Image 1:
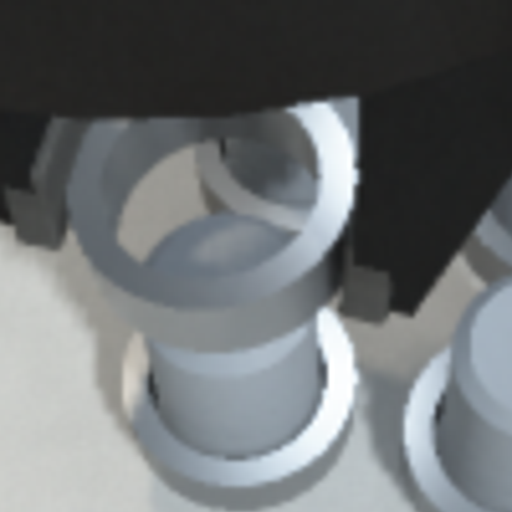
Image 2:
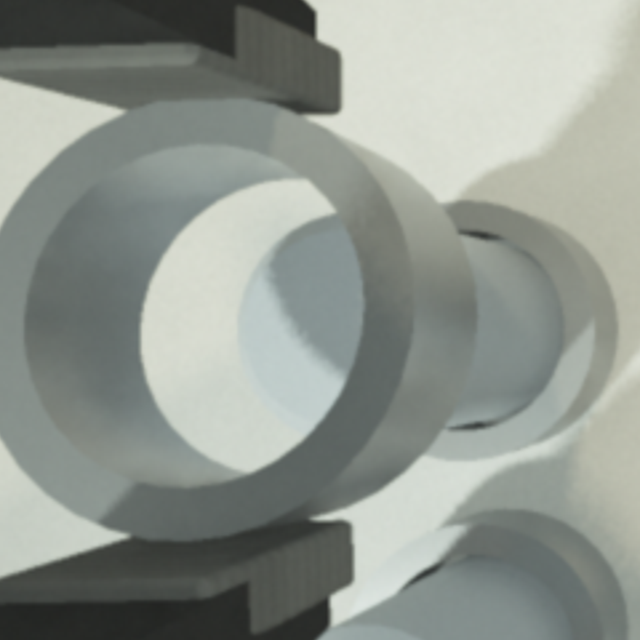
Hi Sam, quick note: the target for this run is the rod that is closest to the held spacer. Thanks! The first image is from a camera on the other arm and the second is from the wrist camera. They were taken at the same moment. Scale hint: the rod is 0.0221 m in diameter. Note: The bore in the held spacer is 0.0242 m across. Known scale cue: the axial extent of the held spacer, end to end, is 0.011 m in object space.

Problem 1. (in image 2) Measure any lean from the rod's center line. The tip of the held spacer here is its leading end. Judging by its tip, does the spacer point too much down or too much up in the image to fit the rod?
down
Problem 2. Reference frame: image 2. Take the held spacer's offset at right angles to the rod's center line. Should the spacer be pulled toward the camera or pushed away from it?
pushed
